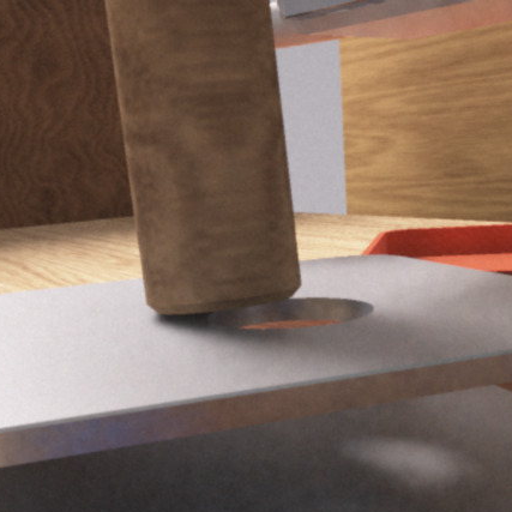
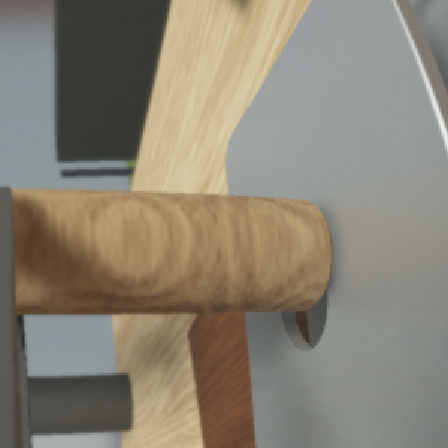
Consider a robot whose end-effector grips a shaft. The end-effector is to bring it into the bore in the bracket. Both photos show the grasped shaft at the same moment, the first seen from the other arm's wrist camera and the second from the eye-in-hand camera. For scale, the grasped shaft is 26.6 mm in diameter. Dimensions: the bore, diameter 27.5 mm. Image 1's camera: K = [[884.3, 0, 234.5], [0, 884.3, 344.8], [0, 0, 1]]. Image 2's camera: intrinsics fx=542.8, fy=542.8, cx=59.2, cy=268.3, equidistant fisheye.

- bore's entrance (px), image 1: (290, 311)
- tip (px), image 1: (225, 303)
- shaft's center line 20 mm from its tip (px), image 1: (210, 185)
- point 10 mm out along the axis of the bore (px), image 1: (287, 251)
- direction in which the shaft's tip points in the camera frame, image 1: [0.12, 0.98, 0.13]
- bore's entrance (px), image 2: (301, 297)
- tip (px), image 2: (306, 255)
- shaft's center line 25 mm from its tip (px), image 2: (211, 253)
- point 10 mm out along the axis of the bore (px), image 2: (265, 299)
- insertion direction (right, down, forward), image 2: [1.00, -0.04, 0.02]
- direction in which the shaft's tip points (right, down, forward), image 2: [0.99, 0.00, 0.10]
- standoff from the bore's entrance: 1.2 mm
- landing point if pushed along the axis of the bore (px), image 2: (310, 254)
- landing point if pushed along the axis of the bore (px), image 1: (225, 311)

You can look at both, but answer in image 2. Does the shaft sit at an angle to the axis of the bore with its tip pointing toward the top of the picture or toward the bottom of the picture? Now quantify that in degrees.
down, 2°

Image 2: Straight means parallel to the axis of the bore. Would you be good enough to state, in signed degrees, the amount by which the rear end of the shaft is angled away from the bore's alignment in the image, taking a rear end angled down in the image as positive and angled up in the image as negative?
-2°

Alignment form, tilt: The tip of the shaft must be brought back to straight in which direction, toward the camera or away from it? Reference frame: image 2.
The tip must be brought back 5° toward the camera.

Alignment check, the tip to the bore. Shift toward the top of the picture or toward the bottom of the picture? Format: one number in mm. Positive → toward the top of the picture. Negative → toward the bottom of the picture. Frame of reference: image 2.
-10.2

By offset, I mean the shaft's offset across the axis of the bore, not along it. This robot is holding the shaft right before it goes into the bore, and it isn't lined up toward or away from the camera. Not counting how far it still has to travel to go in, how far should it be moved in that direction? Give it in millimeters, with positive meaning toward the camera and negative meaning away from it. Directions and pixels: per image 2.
-6.2 mm

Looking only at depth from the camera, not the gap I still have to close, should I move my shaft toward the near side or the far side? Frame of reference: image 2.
Toward the far side.

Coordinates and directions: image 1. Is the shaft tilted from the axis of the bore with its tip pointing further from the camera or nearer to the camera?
nearer

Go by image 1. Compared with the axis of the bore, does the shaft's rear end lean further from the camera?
yes
